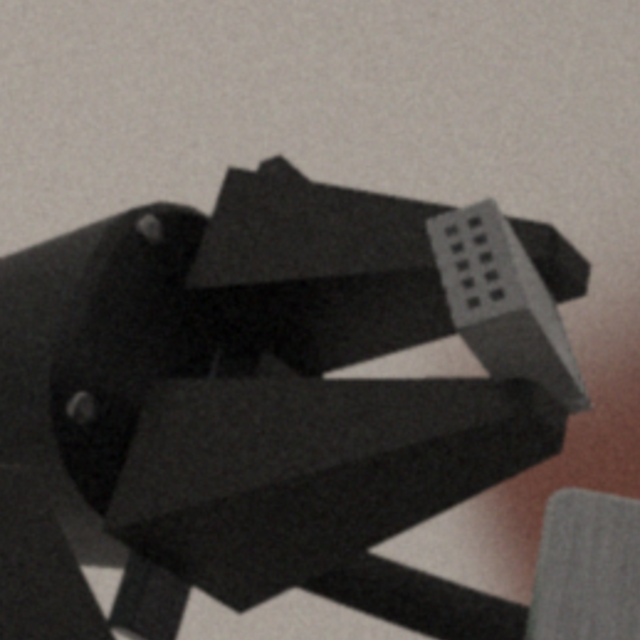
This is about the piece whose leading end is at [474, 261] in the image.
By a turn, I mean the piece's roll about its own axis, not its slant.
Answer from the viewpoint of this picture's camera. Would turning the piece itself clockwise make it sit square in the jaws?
Yes
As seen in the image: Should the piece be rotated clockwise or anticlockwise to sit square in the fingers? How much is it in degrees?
Clockwise, 21°
